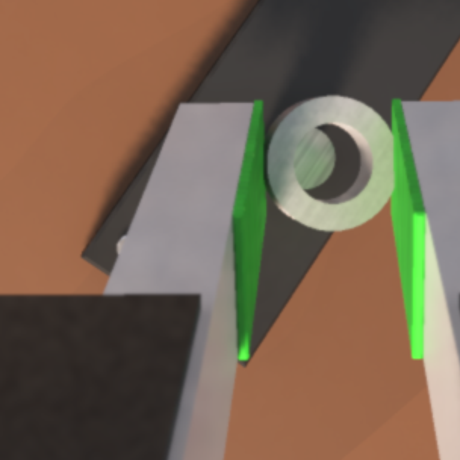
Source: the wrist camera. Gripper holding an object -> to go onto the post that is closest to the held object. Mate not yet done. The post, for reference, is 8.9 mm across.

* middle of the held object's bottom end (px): (323, 161)
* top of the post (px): (304, 157)
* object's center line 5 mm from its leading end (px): (330, 162)
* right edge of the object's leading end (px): (385, 161)
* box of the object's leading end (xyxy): [260, 97, 384, 225]
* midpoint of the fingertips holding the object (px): (327, 157)
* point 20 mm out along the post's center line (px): (334, 159)
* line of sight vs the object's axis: 12°

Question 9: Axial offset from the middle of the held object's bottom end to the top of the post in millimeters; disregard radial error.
Can't tell exactly from nearly end-on: probably 0 to 15 mm. A side view would settle it.
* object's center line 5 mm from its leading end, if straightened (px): (330, 161)
